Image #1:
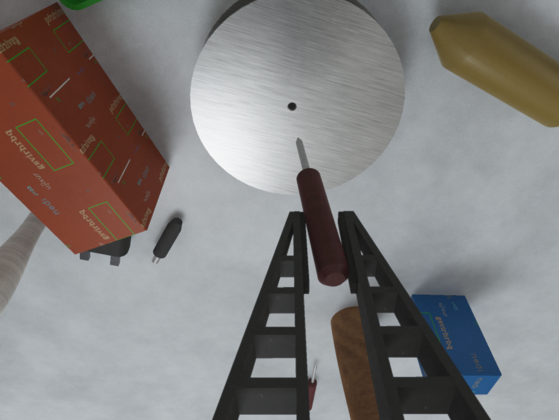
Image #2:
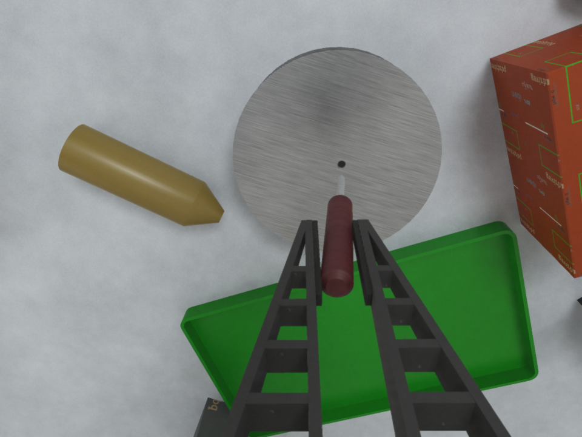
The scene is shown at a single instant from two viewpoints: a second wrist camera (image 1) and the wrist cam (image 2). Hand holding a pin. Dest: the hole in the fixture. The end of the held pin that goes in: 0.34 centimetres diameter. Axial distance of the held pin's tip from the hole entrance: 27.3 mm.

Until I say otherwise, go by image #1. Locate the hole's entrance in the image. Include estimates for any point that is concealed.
(292, 106)

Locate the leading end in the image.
(297, 137)

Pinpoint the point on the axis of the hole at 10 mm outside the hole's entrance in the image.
(292, 114)

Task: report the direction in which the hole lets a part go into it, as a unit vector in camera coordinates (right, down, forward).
[-0.03, -0.62, 0.78]

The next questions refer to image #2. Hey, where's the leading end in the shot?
(341, 175)

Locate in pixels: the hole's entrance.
(341, 164)

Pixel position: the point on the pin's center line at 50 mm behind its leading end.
(339, 220)

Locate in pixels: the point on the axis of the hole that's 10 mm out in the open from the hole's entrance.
(342, 170)

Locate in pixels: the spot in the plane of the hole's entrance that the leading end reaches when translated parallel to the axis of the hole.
(338, 158)

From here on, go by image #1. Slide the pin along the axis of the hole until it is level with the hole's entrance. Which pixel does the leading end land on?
(295, 113)

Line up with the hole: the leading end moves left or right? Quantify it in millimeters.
left, 1 mm

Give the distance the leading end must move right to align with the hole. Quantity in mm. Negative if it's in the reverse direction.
-1

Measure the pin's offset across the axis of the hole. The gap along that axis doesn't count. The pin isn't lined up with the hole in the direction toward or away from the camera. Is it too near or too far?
Too far

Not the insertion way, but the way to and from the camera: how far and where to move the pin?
4 mm closer to the camera

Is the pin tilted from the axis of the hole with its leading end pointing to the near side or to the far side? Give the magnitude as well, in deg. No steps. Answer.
far side, 1°

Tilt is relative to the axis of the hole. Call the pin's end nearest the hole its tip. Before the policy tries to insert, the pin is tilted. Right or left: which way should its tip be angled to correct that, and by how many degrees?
Right, 4 degrees

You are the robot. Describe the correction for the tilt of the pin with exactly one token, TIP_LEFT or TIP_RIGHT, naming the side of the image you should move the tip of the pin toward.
TIP_RIGHT
